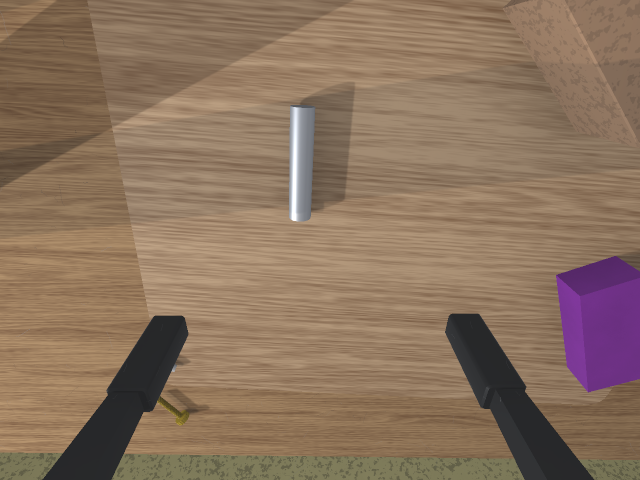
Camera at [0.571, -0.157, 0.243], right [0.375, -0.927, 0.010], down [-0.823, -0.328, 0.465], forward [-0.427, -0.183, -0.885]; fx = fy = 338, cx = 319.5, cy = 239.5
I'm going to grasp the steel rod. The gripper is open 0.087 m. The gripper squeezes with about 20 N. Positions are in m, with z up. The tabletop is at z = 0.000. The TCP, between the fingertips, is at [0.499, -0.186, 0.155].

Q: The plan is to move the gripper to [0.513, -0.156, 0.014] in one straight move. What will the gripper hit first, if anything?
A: Nothing
